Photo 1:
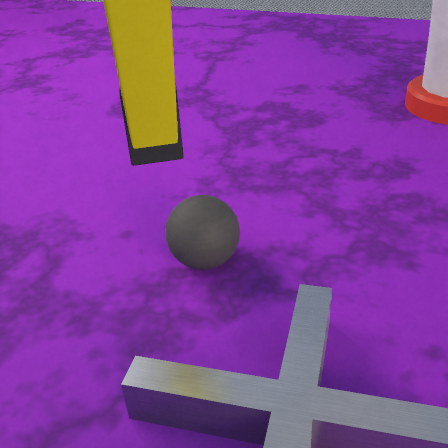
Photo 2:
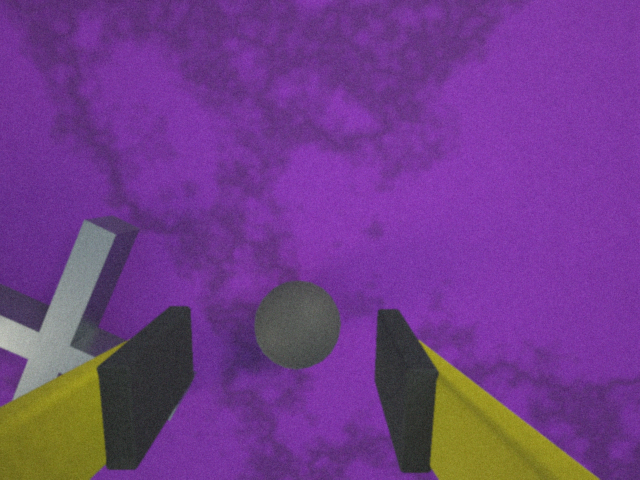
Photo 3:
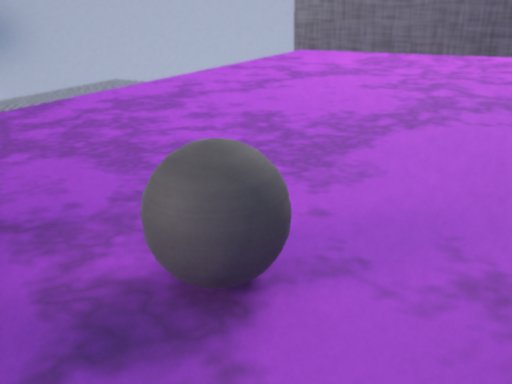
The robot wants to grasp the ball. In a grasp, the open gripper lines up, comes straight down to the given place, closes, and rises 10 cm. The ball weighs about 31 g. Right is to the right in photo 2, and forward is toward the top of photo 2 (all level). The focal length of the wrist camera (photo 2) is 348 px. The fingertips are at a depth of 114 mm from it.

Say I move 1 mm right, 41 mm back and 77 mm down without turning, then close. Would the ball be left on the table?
No.
